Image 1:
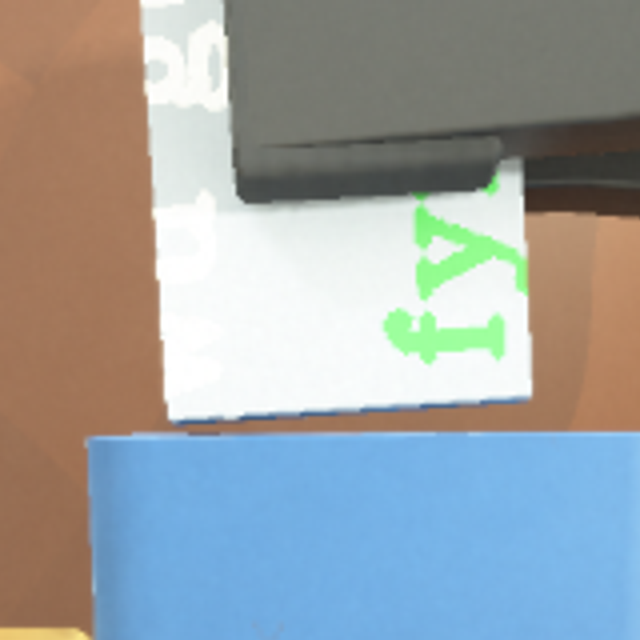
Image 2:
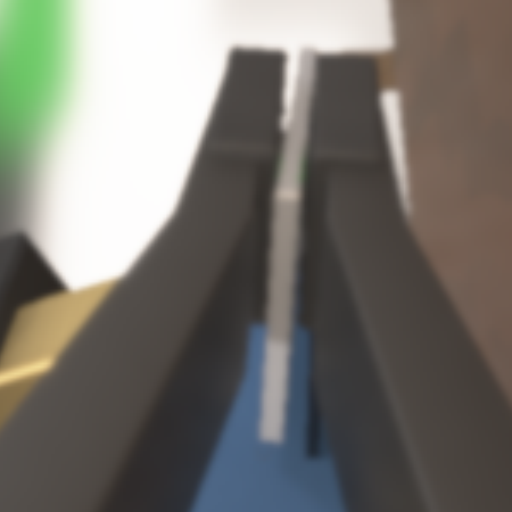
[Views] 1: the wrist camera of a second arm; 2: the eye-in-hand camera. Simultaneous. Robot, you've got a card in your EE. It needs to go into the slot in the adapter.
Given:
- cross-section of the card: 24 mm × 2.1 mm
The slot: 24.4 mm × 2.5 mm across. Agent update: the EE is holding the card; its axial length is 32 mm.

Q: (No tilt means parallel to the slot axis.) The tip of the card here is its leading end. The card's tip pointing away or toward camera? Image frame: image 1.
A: toward
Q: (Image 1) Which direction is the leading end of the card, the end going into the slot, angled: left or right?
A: right
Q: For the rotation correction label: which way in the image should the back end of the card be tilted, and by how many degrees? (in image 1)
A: Right, 3°
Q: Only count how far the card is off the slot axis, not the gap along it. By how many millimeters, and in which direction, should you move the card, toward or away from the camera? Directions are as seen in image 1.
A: 4.1 mm away from the camera
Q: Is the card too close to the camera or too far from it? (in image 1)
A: Too close
